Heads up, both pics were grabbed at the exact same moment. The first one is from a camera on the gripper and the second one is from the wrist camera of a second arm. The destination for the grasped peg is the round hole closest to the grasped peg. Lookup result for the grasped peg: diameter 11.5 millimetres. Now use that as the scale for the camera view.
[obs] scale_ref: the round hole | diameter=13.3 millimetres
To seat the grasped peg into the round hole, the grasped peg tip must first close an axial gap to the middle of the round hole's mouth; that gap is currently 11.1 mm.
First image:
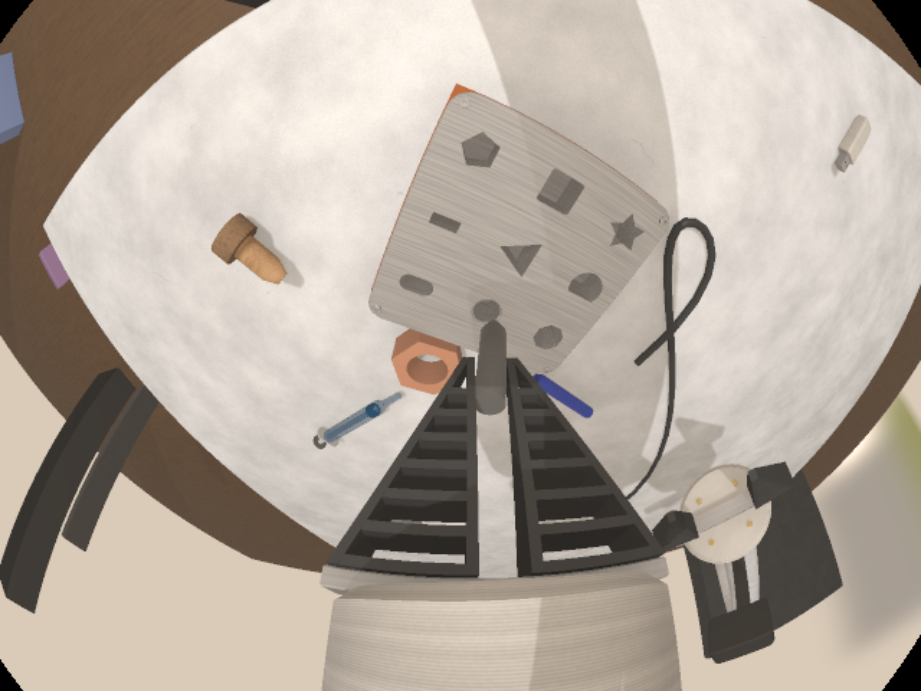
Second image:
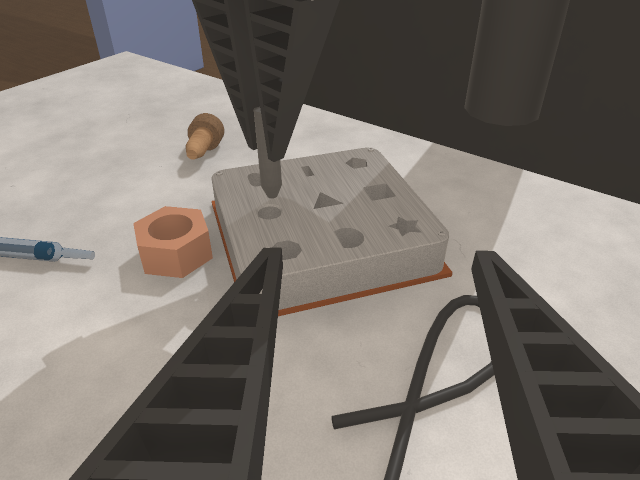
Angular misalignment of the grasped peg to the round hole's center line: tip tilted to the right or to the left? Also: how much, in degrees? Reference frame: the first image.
right, 5°

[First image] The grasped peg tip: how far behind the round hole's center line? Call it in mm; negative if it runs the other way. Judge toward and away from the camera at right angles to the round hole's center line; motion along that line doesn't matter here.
-0.6

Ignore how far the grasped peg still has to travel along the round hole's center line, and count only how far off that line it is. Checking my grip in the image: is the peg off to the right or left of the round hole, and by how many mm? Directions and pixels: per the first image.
Right, 2.7 mm

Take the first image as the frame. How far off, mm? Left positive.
-2.7 mm

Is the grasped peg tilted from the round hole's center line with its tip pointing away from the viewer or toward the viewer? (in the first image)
away
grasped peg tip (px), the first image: (493, 324)
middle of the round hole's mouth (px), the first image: (486, 312)
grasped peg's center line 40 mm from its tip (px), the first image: (490, 386)
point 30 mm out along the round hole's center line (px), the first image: (490, 353)
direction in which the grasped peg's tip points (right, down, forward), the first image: [0.12, -0.62, 0.77]
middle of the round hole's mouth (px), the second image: (269, 211)
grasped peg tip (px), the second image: (272, 196)
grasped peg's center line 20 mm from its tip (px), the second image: (269, 162)
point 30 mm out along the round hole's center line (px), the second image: (266, 164)
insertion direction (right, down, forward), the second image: [0.00, 0.79, 0.61]
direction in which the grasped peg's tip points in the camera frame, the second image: [0.03, 0.85, 0.53]
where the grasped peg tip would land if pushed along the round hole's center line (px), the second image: (273, 212)
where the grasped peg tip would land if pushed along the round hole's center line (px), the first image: (492, 311)

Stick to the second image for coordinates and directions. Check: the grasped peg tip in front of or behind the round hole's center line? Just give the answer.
in front

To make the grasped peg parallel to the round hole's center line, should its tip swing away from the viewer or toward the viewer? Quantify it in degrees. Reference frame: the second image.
away, 6°
